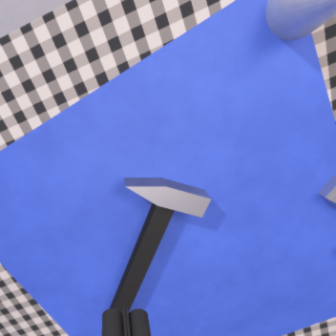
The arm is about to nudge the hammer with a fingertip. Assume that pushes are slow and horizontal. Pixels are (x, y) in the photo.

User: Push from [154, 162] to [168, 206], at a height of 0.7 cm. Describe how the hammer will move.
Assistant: It slides along with almost no turn.

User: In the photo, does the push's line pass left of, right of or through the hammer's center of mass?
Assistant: Through it

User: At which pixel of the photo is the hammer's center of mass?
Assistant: [167, 204]

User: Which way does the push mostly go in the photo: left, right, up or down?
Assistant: down
